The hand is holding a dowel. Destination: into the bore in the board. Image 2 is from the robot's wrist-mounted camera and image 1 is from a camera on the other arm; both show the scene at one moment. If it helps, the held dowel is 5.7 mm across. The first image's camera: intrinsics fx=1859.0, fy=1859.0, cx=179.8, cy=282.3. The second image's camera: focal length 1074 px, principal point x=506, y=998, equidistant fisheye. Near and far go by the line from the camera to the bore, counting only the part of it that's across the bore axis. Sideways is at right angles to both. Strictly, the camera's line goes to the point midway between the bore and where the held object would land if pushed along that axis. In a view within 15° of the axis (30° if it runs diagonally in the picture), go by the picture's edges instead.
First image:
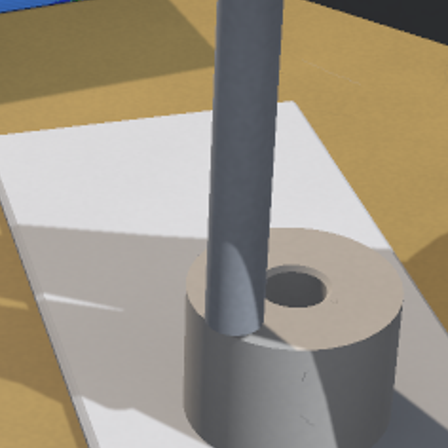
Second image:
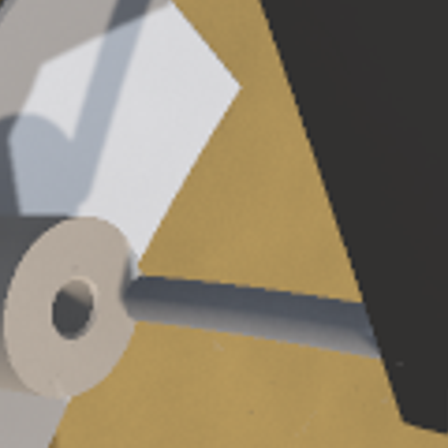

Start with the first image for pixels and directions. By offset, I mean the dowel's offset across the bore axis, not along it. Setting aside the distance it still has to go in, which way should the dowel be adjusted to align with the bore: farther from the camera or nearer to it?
Farther
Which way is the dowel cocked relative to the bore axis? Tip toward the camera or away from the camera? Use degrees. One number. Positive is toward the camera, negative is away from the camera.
-1
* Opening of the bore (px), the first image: x=294, y=285
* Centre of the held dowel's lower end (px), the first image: x=234, y=318
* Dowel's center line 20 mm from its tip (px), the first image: x=243, y=136
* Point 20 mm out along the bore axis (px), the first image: x=305, y=107
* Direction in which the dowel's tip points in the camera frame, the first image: [-0.02, 0.82, 0.57]
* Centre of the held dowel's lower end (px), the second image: x=141, y=297
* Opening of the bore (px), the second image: x=76, y=307
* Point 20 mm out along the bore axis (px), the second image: x=213, y=326
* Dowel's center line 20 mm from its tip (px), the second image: x=278, y=315
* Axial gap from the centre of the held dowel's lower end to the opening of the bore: 1.2 mm
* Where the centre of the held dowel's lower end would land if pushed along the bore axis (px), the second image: x=133, y=297
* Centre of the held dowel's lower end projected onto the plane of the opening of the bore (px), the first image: x=233, y=328
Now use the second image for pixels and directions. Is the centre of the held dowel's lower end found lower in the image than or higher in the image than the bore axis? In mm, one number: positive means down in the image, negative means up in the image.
-2.1
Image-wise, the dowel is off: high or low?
High
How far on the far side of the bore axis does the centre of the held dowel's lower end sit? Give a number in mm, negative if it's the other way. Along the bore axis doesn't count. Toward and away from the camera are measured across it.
+9.3
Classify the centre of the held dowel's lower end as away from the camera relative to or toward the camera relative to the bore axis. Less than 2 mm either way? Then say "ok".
Away
